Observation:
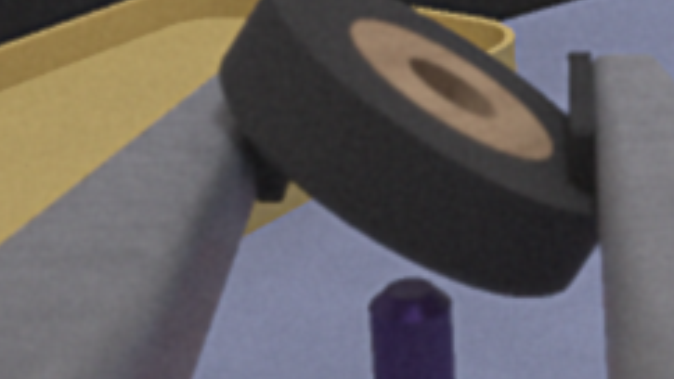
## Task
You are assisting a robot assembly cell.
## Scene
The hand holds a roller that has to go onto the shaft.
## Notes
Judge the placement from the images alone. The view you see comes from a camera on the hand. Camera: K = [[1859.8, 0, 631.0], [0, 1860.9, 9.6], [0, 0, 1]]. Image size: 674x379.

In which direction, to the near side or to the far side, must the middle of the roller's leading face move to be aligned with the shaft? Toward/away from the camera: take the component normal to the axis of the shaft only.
far side
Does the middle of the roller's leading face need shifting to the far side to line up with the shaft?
yes
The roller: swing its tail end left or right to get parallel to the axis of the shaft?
left
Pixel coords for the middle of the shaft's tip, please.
(409, 287)
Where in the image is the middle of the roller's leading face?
(396, 173)
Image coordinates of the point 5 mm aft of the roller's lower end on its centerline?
(424, 130)
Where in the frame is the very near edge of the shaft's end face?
(409, 298)
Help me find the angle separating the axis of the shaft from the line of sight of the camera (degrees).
65°
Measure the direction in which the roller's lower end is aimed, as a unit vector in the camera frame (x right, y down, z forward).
[-0.55, 0.82, 0.17]
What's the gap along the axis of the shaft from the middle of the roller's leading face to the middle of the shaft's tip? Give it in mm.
13.9 mm
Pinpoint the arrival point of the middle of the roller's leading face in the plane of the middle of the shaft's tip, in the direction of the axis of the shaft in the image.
(404, 309)
